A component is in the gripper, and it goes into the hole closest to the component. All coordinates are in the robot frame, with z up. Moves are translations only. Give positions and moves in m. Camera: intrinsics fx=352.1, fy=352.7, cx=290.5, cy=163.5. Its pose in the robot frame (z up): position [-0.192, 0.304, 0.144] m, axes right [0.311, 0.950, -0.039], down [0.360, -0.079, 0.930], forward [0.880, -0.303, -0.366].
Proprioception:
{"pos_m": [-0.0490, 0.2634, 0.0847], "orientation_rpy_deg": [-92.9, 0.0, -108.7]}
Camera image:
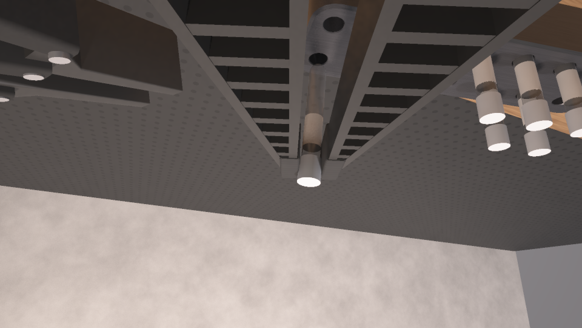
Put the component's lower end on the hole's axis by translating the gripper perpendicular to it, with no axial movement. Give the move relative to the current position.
[-0.0013, 0.0003, 0.0000]
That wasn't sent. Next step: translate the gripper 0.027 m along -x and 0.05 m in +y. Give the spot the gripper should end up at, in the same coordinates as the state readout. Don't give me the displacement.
[-0.0760, 0.3134, 0.0847]
